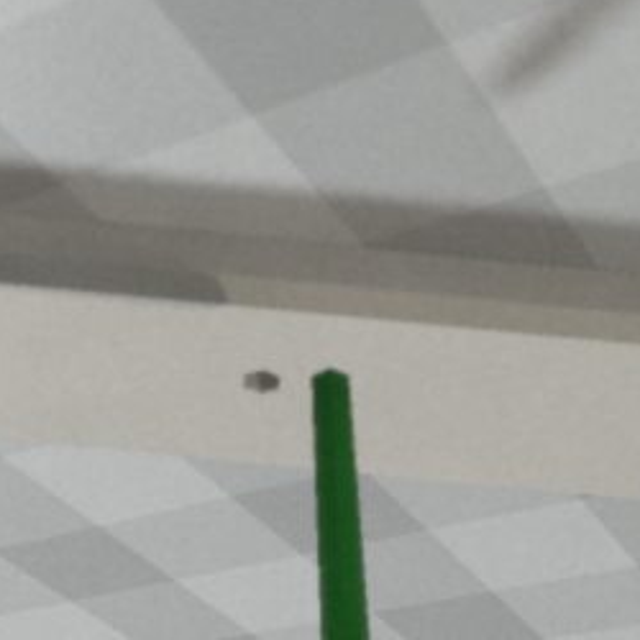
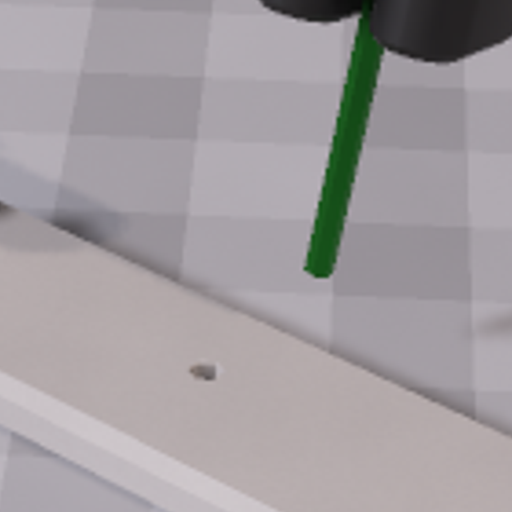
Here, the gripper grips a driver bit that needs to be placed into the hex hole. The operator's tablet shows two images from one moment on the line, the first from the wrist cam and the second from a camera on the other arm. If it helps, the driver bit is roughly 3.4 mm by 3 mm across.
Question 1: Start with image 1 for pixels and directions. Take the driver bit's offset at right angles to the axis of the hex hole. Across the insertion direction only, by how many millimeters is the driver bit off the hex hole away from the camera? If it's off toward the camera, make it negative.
-14 mm

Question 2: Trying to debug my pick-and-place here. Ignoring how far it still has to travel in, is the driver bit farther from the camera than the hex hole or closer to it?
Closer

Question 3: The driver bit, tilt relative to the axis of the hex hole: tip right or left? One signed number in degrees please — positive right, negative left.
-1.8

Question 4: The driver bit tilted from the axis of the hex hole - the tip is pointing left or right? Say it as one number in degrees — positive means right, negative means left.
-1.8

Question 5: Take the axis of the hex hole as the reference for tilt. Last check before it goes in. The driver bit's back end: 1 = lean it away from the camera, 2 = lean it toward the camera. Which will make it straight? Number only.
1

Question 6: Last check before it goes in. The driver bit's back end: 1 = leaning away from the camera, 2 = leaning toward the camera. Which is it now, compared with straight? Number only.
2

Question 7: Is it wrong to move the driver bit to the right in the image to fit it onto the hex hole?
Yes

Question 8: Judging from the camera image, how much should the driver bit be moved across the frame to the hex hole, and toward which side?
6 mm toward the left

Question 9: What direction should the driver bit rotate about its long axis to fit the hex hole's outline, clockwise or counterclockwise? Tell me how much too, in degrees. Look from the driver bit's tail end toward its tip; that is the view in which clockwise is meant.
Hard to tell from this view: probably between 19.0° clockwise and 9.0° counterclockwise. I'd look again from closer, or from another side.
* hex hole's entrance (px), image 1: (262, 382)
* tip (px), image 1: (330, 382)
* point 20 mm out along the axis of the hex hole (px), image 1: (250, 634)
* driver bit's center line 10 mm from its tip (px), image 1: (337, 497)
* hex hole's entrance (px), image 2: (206, 370)
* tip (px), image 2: (318, 273)
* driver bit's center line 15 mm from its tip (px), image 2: (346, 146)
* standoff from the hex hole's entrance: 7 mm
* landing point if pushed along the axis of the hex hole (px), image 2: (314, 329)
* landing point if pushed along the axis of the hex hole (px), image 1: (329, 295)
